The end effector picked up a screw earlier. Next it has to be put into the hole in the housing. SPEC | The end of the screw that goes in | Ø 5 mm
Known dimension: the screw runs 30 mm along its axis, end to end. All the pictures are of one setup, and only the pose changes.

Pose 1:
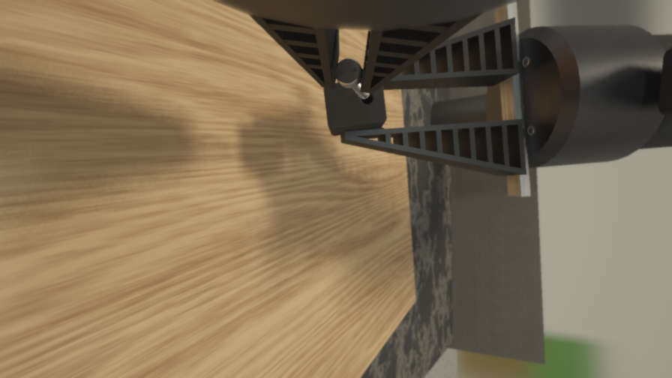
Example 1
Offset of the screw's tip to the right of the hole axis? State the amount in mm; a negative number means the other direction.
-1.7
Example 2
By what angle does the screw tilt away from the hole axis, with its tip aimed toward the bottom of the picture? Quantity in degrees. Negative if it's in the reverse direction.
1
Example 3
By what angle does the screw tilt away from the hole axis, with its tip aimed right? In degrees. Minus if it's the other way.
13

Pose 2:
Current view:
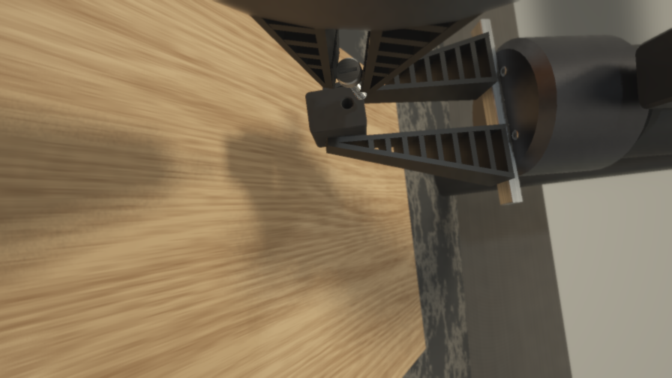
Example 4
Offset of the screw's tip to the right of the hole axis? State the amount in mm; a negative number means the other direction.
6.3
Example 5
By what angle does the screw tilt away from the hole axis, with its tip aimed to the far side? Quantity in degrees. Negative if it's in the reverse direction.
7
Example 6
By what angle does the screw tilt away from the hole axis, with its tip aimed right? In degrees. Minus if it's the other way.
9

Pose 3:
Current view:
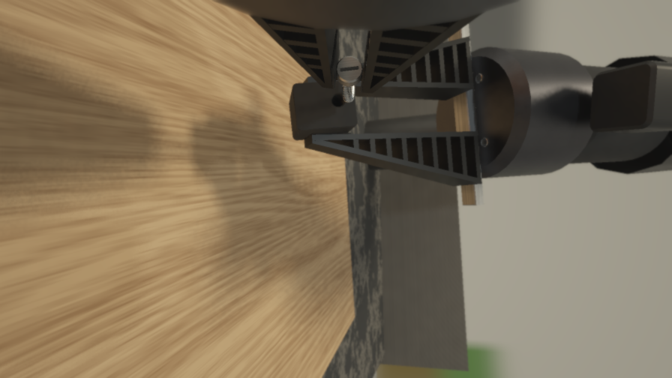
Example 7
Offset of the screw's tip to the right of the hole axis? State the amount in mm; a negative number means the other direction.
4.4
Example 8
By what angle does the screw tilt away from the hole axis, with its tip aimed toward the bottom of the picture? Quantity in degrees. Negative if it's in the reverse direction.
2
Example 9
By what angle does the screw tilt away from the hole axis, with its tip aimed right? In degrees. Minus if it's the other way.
12

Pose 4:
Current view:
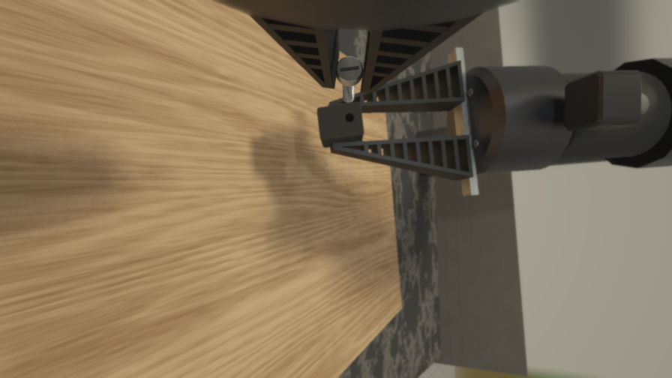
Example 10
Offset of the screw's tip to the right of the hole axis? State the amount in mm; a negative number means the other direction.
-1.3
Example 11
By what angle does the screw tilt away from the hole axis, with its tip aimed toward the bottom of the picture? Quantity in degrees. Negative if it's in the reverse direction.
0
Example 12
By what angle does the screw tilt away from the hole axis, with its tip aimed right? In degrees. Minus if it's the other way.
0

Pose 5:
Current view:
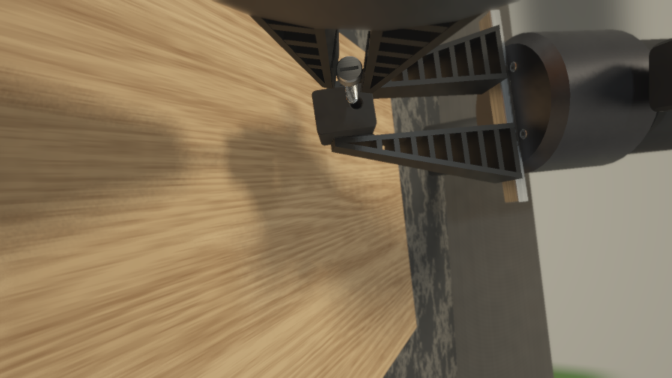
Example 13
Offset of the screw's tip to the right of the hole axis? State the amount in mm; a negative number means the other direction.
-2.0
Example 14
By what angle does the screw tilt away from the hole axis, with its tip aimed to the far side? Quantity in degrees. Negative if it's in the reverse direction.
-1
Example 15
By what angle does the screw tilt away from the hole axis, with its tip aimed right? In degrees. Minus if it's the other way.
3

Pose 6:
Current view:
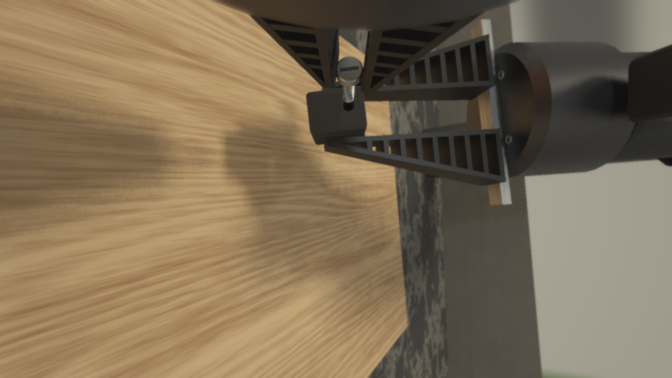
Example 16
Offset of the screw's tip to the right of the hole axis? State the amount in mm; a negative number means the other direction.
0.0
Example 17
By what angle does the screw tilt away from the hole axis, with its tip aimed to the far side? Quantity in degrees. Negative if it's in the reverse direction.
0
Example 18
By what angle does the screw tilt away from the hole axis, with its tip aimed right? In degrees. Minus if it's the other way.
0
